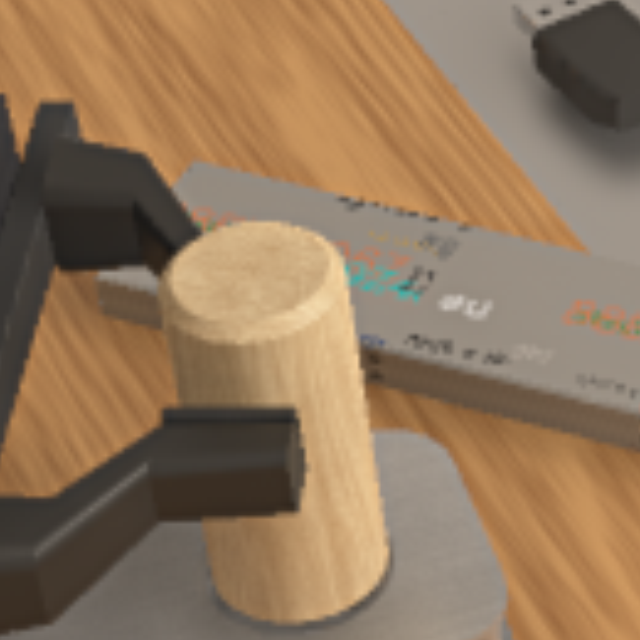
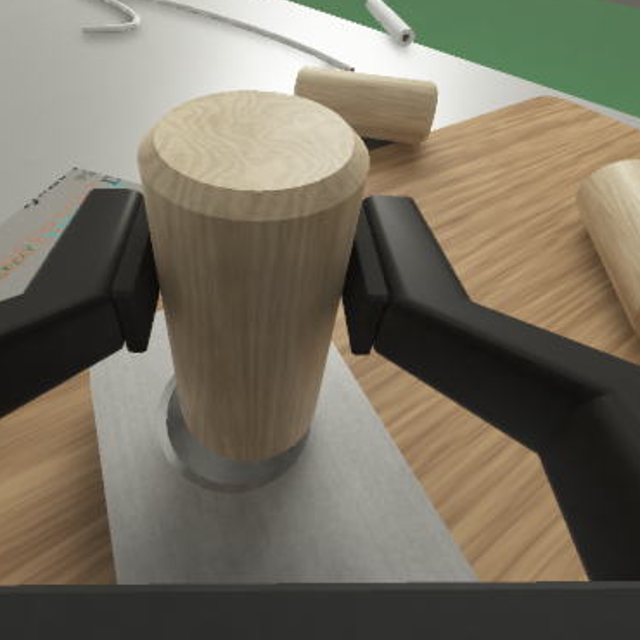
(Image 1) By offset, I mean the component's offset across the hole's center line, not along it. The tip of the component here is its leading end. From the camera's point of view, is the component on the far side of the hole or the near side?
The near side
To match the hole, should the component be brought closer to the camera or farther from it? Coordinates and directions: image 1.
Farther
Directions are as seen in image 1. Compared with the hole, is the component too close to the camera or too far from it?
Too close
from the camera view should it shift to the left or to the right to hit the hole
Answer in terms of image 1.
to the left
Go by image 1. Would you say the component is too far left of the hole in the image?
No
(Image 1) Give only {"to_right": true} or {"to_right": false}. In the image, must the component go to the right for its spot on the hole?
{"to_right": false}
